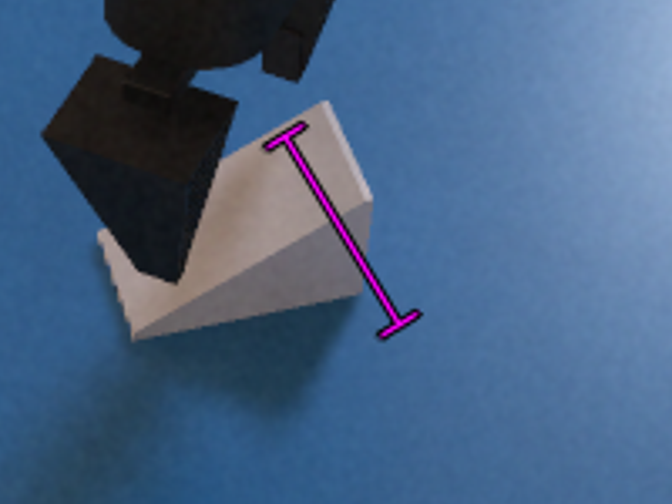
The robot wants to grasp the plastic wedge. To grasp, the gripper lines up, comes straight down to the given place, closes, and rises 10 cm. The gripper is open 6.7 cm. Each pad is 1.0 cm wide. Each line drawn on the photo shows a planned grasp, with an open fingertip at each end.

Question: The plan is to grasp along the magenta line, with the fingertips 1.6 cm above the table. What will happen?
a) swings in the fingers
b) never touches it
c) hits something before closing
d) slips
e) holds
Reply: e
